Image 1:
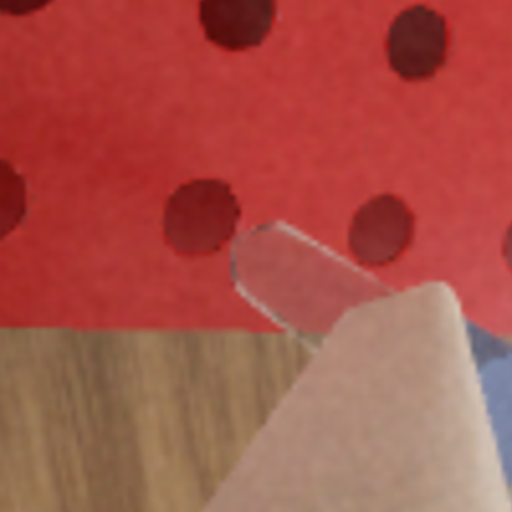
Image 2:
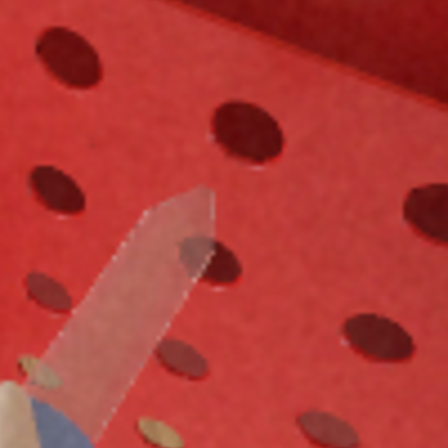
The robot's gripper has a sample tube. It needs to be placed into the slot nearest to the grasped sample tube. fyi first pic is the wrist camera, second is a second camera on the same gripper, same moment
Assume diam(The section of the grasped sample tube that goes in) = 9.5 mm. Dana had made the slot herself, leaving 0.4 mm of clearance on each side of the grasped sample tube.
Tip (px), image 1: (241, 242)
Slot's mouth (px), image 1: (202, 218)
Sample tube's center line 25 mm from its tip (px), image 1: (336, 310)
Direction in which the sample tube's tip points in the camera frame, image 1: [-0.54, -0.21, 0.82]
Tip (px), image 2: (205, 192)
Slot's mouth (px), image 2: (245, 135)
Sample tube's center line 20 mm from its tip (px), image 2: (133, 302)
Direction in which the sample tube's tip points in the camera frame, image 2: [0.50, -0.66, 0.56]
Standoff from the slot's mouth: 12.0 mm
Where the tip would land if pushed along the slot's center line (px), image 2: (243, 136)
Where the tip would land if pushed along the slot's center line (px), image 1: (204, 217)
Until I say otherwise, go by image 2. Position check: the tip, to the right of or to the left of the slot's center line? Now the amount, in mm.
0.2 mm left
